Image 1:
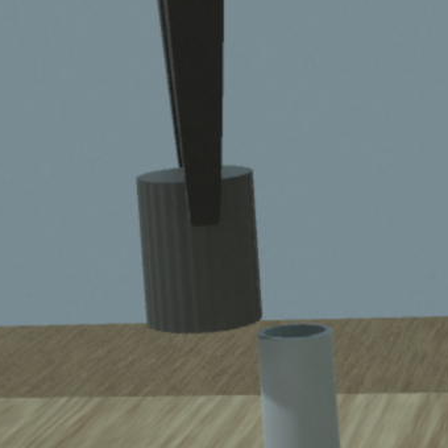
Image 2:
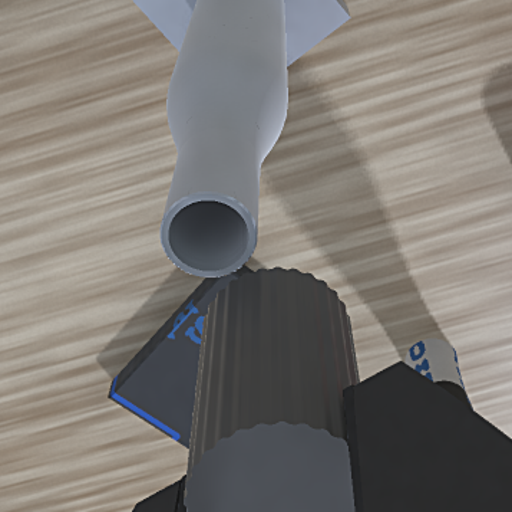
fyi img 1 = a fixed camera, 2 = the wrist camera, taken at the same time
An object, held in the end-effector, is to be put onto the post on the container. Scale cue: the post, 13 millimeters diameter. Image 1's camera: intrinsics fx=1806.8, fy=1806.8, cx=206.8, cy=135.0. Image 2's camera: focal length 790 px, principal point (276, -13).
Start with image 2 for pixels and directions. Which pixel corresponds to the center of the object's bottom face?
(276, 331)

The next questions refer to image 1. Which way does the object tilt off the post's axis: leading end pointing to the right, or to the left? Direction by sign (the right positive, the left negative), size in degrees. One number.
0

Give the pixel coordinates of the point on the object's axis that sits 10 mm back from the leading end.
(200, 262)

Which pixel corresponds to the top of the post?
(294, 330)

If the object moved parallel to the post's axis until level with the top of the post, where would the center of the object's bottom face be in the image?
(205, 338)

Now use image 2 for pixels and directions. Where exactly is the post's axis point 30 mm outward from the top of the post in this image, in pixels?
(183, 416)

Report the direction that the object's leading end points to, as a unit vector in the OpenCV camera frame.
[-0.02, -0.26, 0.96]

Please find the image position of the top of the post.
(208, 236)

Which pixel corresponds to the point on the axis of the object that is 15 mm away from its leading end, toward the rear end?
(278, 421)

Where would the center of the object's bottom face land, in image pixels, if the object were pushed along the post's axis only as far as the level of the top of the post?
(276, 315)

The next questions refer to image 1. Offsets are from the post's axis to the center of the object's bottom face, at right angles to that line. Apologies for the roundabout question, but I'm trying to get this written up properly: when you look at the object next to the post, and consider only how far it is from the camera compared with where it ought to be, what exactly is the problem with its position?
It's too close to the camera

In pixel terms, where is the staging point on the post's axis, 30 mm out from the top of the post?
(283, 157)

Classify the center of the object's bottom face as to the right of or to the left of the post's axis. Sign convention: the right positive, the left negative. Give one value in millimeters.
-15

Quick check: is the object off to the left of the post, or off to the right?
It's off to the left.

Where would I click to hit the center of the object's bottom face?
(204, 320)

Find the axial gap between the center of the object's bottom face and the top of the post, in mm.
3 mm
